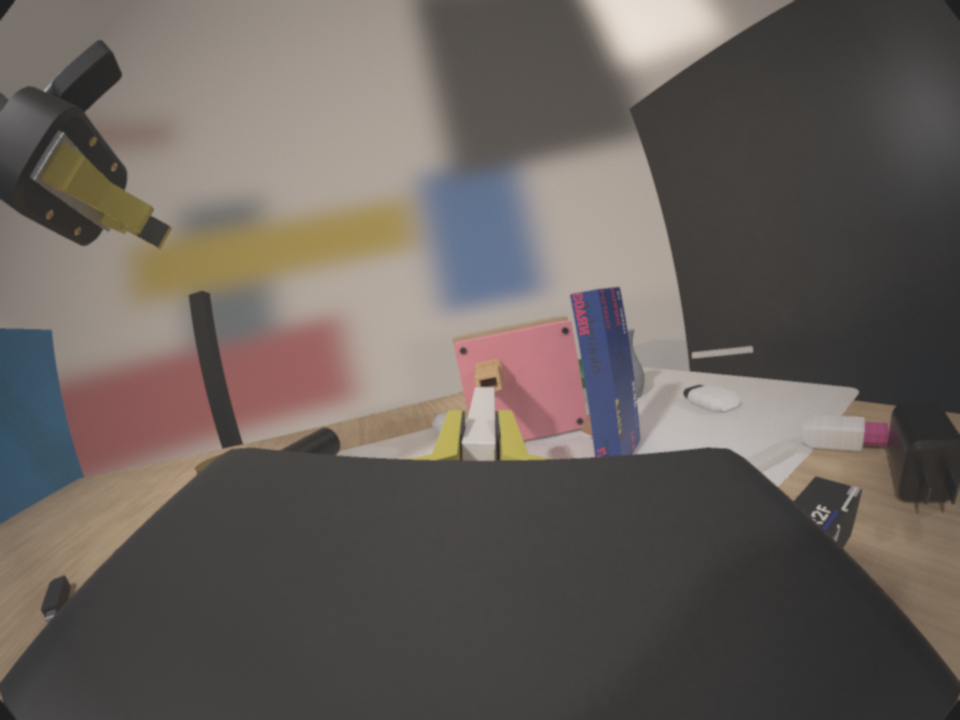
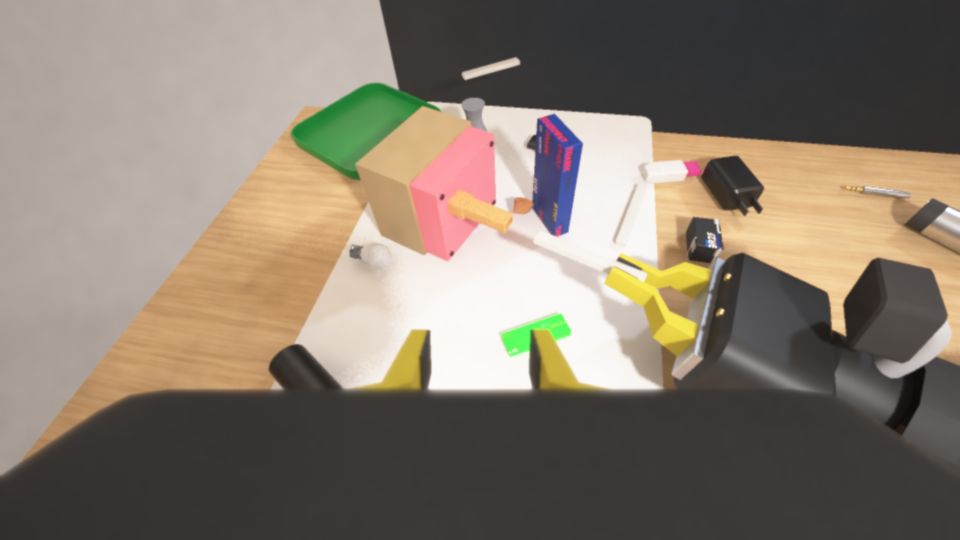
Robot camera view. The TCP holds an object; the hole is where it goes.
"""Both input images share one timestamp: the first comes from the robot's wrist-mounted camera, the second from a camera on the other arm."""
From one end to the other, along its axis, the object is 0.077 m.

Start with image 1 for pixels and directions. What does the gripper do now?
Roll the object 12° anticlockwise, as seen from its rear end. Move the object 1.7 mm to the right. Then guide it straight in.
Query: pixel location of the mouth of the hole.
(488, 383)
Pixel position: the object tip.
(484, 393)
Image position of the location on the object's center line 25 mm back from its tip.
(483, 405)
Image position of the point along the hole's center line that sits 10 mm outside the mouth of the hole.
(488, 387)
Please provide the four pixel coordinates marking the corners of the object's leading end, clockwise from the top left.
(475, 387), (494, 387), (494, 398), (475, 398)
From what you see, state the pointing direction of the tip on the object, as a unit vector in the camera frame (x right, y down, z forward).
[0.03, -0.12, 0.99]
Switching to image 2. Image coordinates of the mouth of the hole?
(508, 223)
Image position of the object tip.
(536, 236)
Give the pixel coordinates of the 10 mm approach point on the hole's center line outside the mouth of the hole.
(521, 228)
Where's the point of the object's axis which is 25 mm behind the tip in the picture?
(568, 249)
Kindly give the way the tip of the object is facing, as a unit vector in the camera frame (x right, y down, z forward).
[-0.85, -0.39, 0.35]
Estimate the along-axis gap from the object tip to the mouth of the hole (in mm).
23.1
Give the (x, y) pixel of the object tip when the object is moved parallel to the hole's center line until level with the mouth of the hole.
(507, 225)
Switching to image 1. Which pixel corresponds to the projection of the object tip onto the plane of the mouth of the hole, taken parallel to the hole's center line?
(485, 384)
